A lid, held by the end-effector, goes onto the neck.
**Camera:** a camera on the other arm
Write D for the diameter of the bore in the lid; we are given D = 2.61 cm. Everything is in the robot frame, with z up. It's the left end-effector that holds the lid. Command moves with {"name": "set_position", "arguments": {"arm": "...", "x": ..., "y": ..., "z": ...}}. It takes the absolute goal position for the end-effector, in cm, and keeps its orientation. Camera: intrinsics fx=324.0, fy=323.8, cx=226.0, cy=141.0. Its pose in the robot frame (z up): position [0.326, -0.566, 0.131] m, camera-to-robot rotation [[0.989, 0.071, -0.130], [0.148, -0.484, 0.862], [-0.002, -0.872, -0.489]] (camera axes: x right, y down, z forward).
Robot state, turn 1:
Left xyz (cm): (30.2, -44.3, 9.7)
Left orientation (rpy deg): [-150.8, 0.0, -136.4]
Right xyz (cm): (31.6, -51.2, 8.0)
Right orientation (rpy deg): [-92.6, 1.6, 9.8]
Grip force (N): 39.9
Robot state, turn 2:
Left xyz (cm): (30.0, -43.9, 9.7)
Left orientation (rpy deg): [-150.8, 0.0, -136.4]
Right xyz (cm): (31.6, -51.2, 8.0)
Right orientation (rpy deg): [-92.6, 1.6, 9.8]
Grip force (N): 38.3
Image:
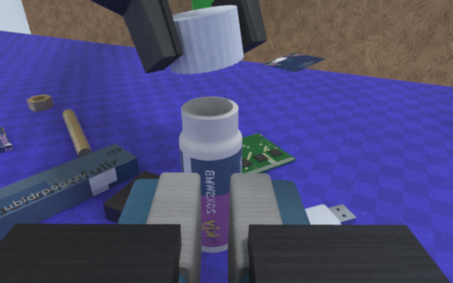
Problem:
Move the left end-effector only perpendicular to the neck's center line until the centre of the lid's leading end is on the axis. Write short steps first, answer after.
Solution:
Now at (30.0, -43.9, 9.7)
Move by (0.1, -0.1, 0.0)
x: 30.0 + 0.1 = 30.1
y: -43.9 - 0.1 = -44.0
z: 9.7 + 0.0 = 9.7
So: {"name": "set_position", "arguments": {"arm": "left", "x": 30.1, "y": -44.0, "z": 9.7}}

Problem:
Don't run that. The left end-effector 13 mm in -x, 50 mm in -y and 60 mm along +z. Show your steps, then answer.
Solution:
Now at (30.0, -43.9, 9.7)
Move by (-1.3, -5.0, 6.0)
x: 30.0 - 1.3 = 28.7
y: -43.9 - 5.0 = -48.9
z: 9.7 + 6.0 = 15.7
So: {"name": "set_position", "arguments": {"arm": "left", "x": 28.7, "y": -48.9, "z": 15.7}}

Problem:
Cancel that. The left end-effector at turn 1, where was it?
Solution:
(30.2, -44.3, 9.7)
